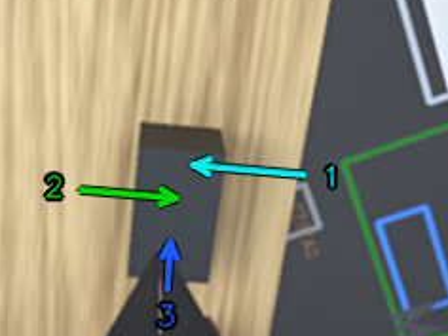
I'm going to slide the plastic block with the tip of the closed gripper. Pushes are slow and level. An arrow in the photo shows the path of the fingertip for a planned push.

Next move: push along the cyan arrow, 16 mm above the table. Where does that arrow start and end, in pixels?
From (303, 174) to (193, 165)

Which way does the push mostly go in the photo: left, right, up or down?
left

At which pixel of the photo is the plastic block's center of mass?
(174, 202)

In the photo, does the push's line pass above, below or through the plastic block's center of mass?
Above it

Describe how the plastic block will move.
It slides, and turns counterclockwise by about 20° (seen from above).
